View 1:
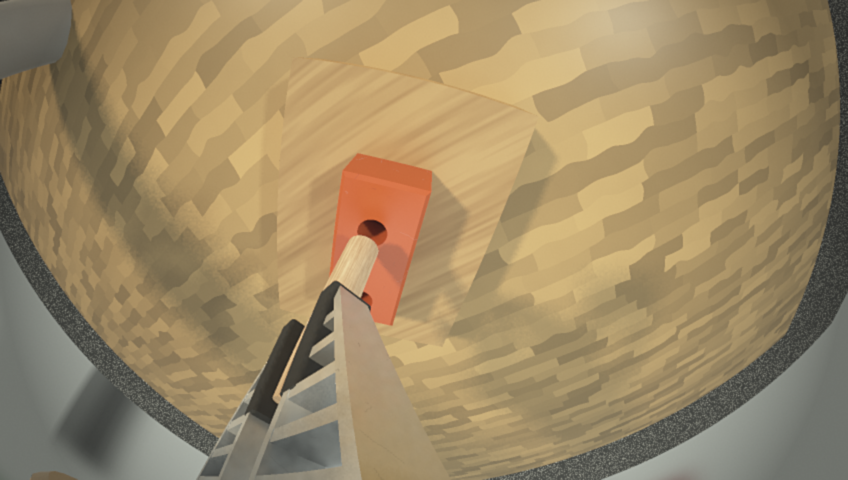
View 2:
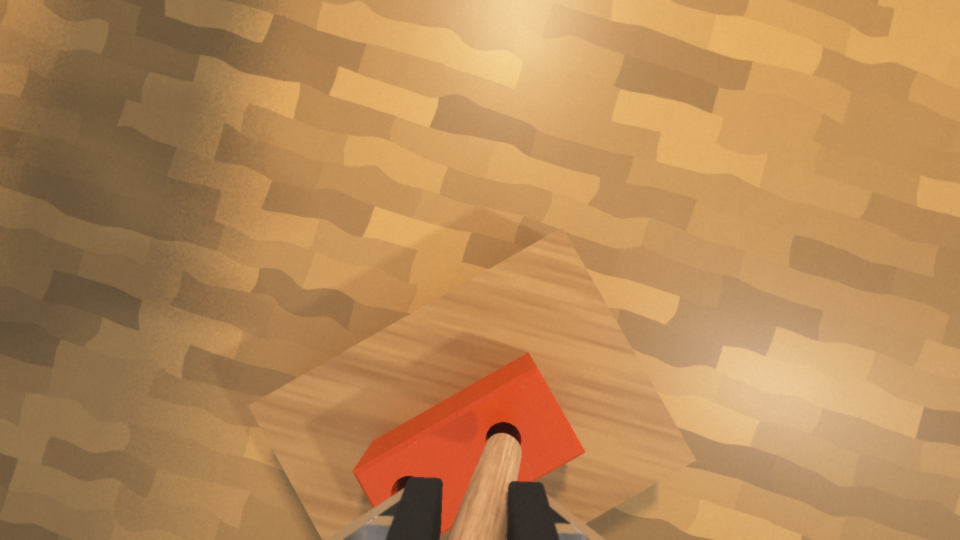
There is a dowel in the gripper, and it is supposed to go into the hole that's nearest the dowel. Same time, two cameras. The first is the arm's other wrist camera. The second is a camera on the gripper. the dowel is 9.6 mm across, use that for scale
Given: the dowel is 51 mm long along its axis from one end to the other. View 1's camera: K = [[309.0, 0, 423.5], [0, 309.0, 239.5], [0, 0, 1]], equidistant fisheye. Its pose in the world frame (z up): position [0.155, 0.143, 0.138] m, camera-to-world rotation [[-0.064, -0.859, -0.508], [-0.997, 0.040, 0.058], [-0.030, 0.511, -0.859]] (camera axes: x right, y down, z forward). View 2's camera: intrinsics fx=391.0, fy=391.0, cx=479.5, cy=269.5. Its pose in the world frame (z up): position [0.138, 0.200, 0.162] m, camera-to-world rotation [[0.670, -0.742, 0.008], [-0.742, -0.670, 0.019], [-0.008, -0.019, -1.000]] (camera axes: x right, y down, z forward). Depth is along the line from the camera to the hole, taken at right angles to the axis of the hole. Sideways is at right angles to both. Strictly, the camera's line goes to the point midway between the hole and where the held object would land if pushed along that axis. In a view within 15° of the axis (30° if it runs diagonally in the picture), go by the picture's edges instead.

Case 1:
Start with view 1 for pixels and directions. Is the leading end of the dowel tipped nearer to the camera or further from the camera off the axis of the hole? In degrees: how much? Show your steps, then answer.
If it were straight, the dowel would be seen about 35° from end-on
It's seen about 44° from end-on
Its rear end leans 44 - 35 = 9° further from the camera, so its leading end points nearer to the camera
Answer: 9 deg nearer
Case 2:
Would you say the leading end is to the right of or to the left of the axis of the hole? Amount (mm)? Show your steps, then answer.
Leading end at [362, 248], hole at [372, 233]
Gap along the axis ≈ 9.7 mm
Pushed straight in, it lands at [368, 232]
Its miss has a component of 3.5 px to the left
Scale that way ≈ 3.06 px/mm
Offset = 3.5 / 3.06 = 1.1 mm
Answer: 1.1 mm left
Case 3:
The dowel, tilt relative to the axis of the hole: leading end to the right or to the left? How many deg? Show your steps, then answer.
Leading end at [362, 248]
10 mm back along its center line: [352, 271]
If it were straight, that would be at [355, 267]
The difference has a component of 2.3 px to the left
At about 3.64 px/mm, that's 2.3 / 3.64 = 0.6 mm
Its rear end leans asin(0.6 / 10) = 3° that way, so its leading end points to the right
Answer: 3 deg right
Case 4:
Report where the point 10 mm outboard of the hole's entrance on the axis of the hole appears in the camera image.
[366, 249]
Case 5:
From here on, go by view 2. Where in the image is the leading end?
[502, 452]
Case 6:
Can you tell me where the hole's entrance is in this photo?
[503, 440]
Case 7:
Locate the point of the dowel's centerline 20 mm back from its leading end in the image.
[490, 495]
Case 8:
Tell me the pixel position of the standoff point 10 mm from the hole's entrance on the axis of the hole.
[505, 456]
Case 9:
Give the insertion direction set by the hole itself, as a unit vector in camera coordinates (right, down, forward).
[0.01, 0.02, 1.00]
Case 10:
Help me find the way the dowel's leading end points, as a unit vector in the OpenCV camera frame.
[0.19, 0.01, 0.98]
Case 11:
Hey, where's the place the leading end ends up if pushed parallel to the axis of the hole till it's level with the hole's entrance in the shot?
[501, 436]
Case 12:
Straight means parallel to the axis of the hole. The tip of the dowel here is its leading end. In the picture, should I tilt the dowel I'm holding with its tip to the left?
Yes
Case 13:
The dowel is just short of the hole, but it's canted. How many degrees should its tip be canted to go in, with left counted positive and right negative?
+10°
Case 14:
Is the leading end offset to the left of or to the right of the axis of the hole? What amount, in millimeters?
0.5 mm left
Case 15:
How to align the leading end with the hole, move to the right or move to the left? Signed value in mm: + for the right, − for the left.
0.5
